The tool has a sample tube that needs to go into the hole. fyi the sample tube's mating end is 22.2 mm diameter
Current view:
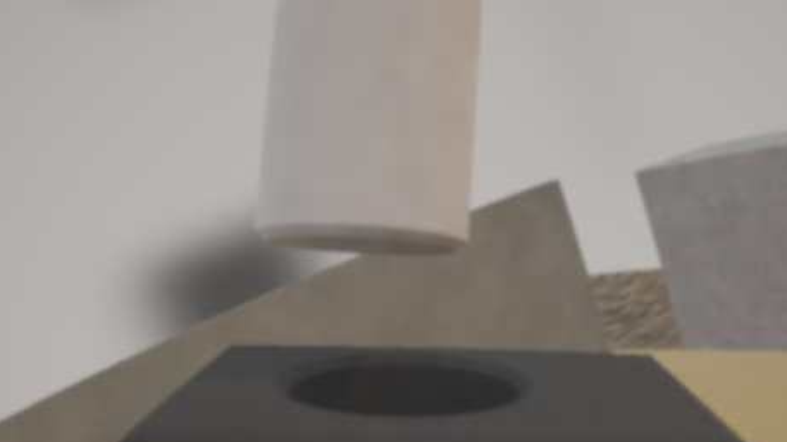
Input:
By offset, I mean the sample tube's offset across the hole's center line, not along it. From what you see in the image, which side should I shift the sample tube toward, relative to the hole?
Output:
The right
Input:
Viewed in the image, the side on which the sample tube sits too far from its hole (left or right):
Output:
Left
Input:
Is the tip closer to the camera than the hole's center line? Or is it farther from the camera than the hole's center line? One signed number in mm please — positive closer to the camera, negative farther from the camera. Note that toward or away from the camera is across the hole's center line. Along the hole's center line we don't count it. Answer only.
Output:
-3.6
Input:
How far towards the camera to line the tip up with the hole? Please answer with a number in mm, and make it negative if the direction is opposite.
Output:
3.6
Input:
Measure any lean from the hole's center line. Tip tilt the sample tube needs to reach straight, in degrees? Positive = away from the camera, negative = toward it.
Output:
+10°
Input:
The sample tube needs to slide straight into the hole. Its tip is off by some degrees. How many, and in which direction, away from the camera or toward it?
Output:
10 degrees, toward the camera.
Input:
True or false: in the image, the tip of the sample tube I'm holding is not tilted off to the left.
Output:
False
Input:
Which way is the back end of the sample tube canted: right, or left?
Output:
It's canted right.
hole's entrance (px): (404, 379)
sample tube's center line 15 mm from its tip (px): (370, 108)
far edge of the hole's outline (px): (401, 354)
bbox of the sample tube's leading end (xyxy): [265, 235, 456, 255]
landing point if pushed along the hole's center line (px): (360, 371)
